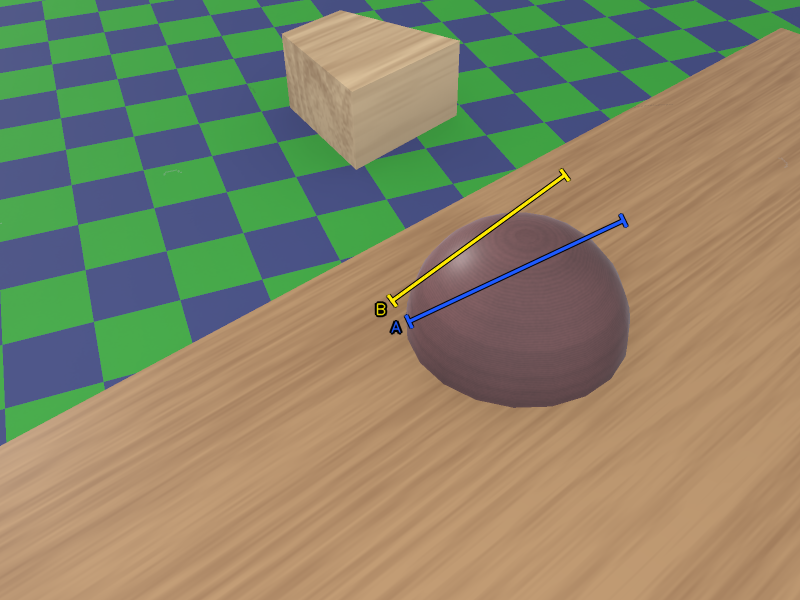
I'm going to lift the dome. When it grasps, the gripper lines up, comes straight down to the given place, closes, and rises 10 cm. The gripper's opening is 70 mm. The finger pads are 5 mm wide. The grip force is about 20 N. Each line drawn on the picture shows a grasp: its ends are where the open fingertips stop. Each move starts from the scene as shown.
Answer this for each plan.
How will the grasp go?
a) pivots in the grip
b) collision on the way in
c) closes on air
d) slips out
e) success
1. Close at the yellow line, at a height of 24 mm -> d
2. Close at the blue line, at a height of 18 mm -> d
